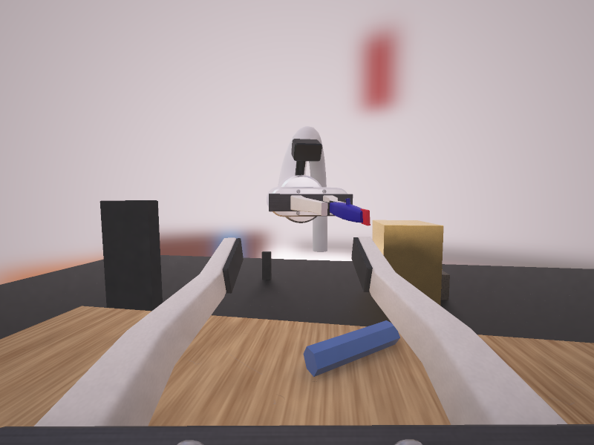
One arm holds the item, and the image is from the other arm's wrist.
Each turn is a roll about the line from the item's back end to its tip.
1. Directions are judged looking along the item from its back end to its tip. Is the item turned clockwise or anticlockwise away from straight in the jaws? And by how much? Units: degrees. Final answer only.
7 degrees clockwise
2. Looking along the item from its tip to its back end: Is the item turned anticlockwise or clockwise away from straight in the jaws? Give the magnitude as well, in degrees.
7 degrees anticlockwise
